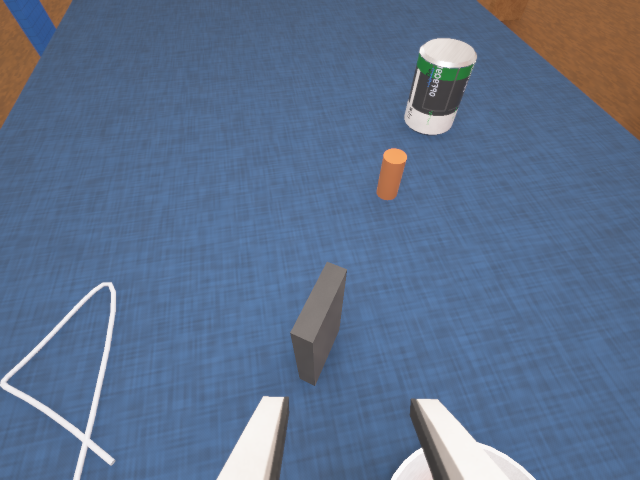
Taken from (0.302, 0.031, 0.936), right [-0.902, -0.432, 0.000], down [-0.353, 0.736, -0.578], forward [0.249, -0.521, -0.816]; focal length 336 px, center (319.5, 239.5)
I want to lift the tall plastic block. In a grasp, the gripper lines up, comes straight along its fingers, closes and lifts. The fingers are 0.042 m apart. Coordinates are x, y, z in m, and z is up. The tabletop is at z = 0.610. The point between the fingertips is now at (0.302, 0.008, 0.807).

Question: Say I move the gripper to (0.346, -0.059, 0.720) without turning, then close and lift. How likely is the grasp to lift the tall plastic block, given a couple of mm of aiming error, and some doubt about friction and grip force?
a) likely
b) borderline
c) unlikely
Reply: a
